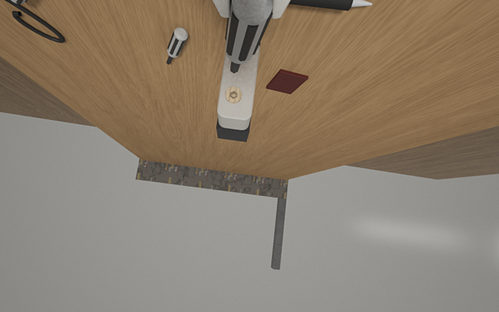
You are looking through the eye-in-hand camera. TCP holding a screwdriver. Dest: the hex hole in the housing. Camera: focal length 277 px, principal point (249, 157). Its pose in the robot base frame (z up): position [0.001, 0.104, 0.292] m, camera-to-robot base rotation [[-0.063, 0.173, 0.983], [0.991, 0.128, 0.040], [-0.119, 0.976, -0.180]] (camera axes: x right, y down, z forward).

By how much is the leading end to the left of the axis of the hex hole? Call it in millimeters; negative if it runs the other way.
0.4

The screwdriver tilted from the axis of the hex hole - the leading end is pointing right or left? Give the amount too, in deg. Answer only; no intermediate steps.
left, 4.1°

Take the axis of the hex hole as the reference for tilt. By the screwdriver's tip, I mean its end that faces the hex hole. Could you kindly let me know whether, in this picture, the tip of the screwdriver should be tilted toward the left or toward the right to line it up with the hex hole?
The tip should be tilted toward the right.

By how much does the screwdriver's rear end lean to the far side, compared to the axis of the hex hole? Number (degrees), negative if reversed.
-10.1

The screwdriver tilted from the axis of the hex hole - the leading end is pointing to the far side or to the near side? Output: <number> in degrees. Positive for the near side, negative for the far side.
-10.1

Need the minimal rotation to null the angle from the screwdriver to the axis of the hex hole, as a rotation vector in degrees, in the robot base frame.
[0, -10, 5]

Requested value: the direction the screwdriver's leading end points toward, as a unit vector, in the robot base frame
[0.98, -0.10, -0.17]

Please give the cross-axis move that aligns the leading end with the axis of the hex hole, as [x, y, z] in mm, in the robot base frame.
[0.0, 0.4, -0.3]

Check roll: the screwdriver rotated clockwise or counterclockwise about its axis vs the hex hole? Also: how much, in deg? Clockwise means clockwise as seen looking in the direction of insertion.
Unclear from this view: somewhere between 1.0° counterclockwise and 36.0° counterclockwise. A closer look or another angle would help.

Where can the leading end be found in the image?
(234, 69)

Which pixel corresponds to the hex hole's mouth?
(233, 94)

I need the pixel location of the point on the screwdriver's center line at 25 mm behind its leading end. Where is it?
(237, 56)

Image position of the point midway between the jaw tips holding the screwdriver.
(250, 15)

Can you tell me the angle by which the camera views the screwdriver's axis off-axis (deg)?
17.9°

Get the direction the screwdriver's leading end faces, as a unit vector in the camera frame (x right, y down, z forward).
[-0.14, -0.01, 0.99]

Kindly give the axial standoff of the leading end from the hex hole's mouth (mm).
43.9 mm

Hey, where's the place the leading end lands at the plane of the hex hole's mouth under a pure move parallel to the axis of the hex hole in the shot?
(233, 94)

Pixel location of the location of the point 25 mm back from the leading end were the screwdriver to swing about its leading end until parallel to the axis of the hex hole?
(234, 48)
